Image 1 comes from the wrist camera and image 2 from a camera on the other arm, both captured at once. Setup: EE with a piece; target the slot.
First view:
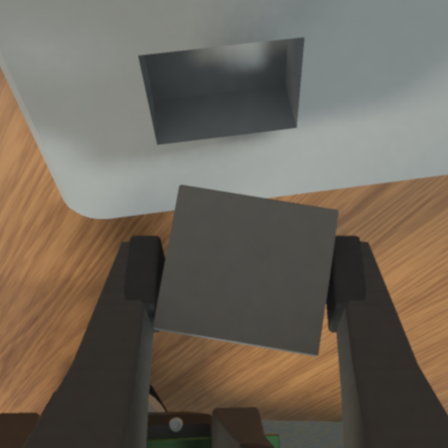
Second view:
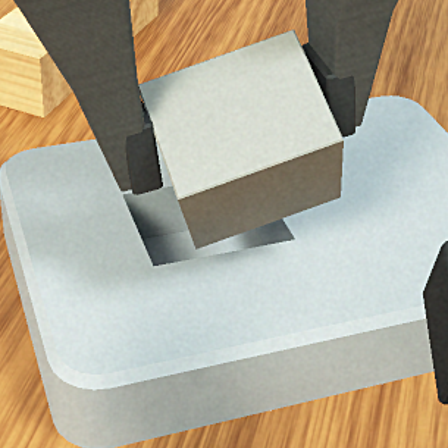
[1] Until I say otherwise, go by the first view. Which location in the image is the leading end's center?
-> [257, 205]

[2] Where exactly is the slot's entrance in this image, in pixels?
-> [225, 95]

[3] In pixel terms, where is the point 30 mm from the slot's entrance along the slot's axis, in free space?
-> [246, 214]

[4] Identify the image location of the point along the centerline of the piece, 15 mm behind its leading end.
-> [245, 279]

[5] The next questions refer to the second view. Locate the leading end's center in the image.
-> [248, 172]

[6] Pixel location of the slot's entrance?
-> [206, 216]

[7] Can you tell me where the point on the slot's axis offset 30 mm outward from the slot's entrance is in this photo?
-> [212, 99]

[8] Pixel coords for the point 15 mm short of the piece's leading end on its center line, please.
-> [242, 139]

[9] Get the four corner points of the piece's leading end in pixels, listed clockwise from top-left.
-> [159, 147], [297, 97], [340, 198], [196, 250]

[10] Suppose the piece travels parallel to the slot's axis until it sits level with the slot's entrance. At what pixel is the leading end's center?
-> [241, 248]

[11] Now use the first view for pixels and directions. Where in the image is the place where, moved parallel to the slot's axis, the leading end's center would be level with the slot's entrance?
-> [243, 133]

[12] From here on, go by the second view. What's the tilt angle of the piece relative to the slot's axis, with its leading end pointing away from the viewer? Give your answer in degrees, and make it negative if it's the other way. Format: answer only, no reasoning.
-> 31

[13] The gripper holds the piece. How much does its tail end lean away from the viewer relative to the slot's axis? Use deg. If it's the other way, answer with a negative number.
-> -31

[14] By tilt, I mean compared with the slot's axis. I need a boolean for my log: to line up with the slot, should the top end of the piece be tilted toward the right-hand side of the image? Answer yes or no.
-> yes

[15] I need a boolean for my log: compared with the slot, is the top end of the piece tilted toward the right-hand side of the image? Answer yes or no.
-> no

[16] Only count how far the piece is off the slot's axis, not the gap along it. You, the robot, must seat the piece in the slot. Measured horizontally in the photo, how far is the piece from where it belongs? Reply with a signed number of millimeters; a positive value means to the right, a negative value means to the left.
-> +8.0 mm

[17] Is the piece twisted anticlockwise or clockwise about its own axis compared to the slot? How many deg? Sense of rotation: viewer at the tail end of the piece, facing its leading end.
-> 1° clockwise

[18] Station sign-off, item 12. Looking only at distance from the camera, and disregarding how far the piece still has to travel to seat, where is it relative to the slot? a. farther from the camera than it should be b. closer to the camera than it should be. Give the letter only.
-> b

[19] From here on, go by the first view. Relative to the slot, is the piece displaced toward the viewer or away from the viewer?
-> Away from the viewer
